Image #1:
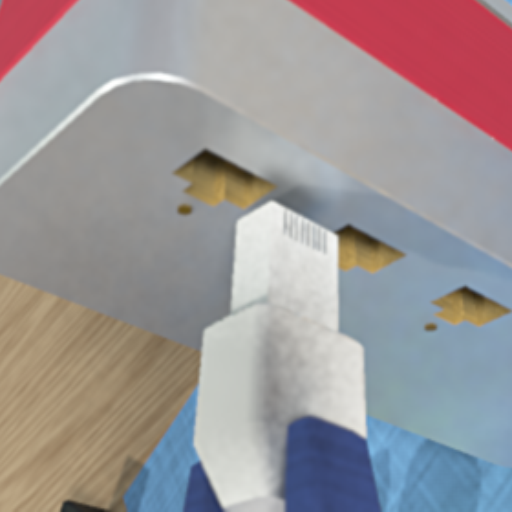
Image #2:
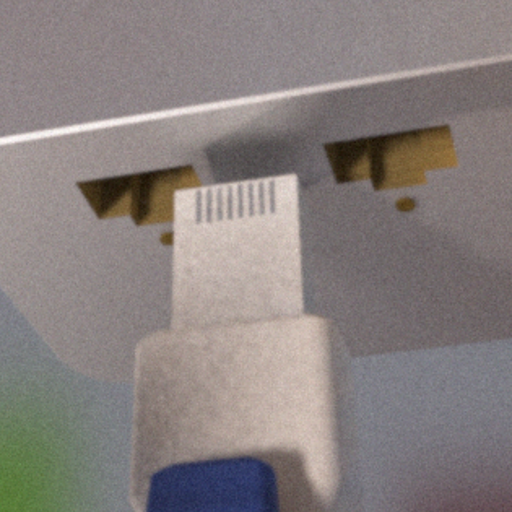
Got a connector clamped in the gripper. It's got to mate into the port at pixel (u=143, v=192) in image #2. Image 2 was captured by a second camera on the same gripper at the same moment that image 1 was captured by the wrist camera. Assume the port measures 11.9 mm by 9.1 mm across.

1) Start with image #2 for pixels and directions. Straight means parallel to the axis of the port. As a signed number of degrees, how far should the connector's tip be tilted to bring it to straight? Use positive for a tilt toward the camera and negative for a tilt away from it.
-3°
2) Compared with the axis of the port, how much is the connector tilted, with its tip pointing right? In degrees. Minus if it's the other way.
-1
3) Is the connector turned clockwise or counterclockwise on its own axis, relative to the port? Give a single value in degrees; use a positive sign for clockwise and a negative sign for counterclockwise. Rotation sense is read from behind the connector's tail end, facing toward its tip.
1
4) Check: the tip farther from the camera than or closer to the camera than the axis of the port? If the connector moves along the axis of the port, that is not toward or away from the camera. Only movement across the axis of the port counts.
closer
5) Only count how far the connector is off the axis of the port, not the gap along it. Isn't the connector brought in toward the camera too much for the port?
Yes
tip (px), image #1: (287, 226)
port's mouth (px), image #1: (225, 179)
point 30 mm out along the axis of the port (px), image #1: (213, 416)
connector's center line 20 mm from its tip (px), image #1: (283, 378)
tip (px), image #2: (243, 198)
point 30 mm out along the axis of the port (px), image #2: (123, 504)
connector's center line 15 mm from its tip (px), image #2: (246, 348)
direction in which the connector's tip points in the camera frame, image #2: [-0.01, -0.76, 0.65]
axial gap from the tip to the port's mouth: 2.7 mm
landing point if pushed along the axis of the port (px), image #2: (243, 174)
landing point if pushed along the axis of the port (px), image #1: (287, 209)
